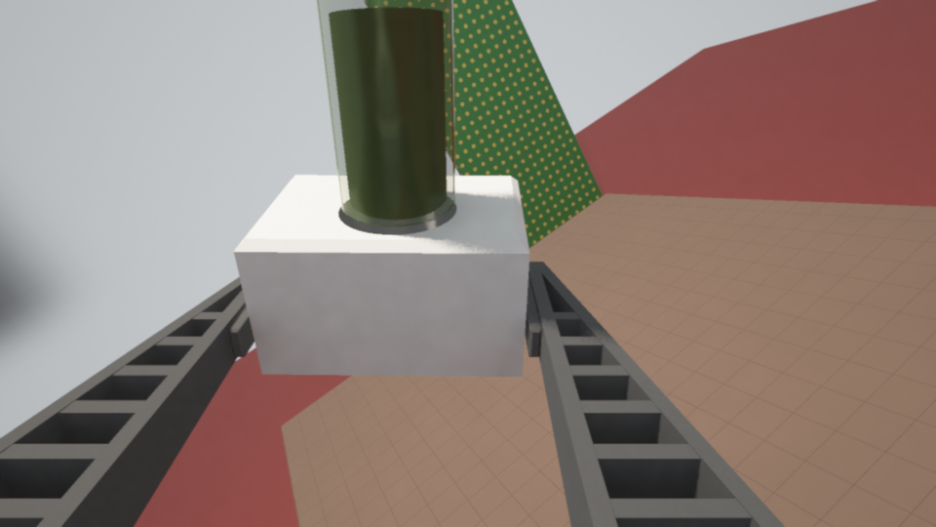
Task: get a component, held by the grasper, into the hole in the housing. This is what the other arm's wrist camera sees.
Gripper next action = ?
It's lined up and straight, so slide it straight in.
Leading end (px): (399, 204)
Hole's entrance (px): (398, 208)
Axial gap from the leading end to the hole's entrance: 1 mm
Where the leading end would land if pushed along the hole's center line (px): (399, 209)
